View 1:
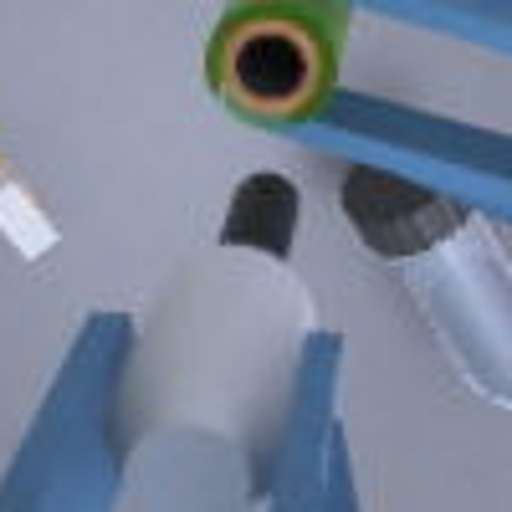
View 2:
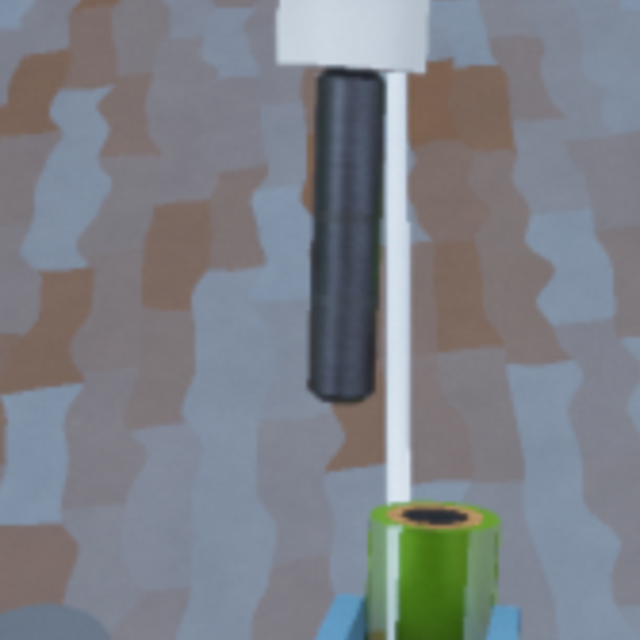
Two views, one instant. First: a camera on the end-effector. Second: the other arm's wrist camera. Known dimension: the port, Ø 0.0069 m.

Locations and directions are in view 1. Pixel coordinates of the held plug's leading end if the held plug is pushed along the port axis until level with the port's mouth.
(278, 163)
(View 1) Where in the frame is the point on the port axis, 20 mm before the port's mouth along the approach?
(250, 126)
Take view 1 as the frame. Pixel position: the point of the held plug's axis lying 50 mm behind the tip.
(202, 427)
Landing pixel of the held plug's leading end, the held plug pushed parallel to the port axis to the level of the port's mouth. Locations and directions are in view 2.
(337, 518)
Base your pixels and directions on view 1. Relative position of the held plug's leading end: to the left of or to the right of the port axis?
Right
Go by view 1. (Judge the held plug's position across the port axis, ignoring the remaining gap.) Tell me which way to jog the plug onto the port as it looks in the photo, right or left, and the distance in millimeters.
Left, 3 millimeters
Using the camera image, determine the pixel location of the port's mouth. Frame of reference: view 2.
(435, 516)
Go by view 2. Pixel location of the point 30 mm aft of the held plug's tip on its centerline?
(352, 68)
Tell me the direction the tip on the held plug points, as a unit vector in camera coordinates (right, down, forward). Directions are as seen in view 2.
[-0.07, 0.96, 0.26]
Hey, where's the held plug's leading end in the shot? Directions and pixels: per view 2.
(341, 399)
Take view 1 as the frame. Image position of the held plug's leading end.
(267, 201)
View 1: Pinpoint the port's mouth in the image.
(271, 67)
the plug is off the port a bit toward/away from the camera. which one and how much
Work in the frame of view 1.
away, 9 mm
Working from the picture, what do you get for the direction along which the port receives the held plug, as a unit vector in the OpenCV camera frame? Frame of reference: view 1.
[-0.02, -0.32, 0.95]
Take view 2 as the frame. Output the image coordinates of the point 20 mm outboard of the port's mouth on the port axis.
(445, 312)
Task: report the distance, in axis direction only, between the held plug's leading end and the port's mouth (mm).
12 mm
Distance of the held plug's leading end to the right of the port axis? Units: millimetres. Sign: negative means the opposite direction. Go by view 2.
-9
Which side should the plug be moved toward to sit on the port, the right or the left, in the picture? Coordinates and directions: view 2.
right
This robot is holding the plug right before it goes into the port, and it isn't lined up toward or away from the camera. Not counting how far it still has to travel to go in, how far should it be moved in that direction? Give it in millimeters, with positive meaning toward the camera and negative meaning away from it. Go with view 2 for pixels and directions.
-2 mm
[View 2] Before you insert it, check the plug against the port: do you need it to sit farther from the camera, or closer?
Farther
